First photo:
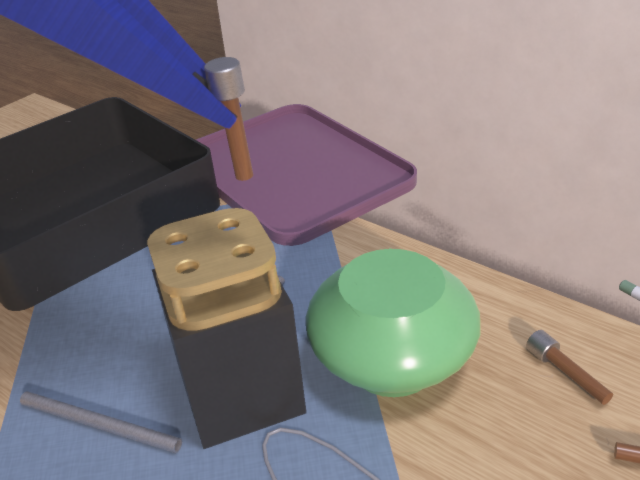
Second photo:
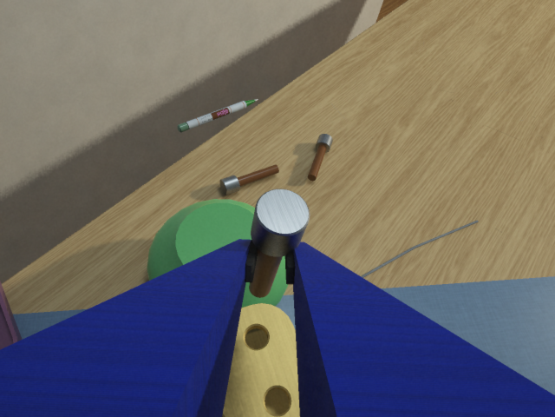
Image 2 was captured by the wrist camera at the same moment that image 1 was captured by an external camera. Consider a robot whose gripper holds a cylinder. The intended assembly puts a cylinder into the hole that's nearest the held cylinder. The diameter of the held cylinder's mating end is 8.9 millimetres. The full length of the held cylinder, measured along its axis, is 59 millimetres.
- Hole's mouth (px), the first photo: (243, 250)
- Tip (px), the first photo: (244, 175)
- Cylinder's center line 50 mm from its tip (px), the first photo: (225, 81)
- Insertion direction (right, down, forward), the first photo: [0.10, 0.84, 0.54]
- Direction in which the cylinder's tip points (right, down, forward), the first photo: [0.11, 0.79, 0.61]
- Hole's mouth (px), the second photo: (256, 336)
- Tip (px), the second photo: (259, 287)
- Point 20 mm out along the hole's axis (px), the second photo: (257, 324)
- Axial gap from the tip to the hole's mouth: 43.8 mm
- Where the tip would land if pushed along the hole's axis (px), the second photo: (257, 321)
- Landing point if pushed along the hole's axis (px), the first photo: (257, 249)
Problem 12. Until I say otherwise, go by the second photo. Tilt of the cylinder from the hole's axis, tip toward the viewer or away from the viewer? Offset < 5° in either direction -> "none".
none
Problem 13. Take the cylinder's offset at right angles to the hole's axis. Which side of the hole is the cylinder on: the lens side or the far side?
the far side
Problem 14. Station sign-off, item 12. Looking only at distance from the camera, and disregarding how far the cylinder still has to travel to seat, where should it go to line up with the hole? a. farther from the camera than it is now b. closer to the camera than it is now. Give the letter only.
b
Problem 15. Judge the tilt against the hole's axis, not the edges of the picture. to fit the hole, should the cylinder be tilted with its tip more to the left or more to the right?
right
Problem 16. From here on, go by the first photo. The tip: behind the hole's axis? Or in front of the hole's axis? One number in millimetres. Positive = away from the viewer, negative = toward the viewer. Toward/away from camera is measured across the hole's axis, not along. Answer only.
-1.5
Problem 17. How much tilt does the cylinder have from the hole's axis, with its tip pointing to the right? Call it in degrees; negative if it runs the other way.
1.4
